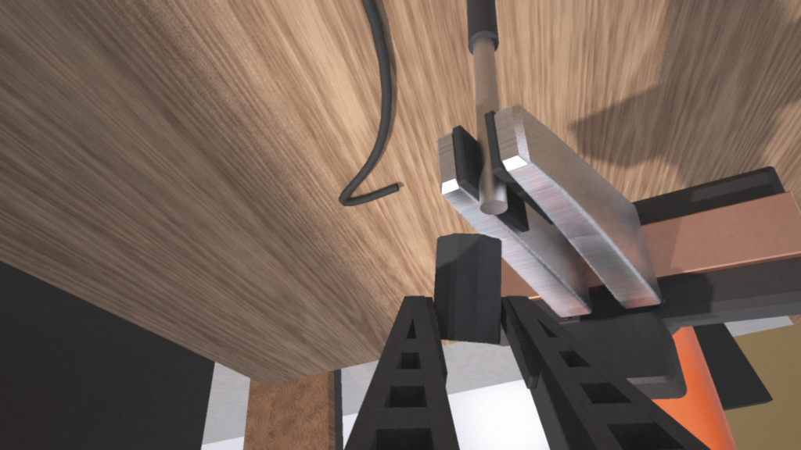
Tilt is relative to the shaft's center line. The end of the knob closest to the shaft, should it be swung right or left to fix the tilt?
It should be swung left.
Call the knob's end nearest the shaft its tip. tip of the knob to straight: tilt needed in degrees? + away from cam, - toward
+16°
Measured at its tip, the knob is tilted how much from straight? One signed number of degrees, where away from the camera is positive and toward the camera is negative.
-16°
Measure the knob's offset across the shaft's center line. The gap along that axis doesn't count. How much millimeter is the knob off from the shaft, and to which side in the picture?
5.7 mm to the left
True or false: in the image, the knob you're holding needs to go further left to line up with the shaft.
False
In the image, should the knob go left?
No
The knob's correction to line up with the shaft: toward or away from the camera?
Toward
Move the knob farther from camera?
No
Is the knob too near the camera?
No
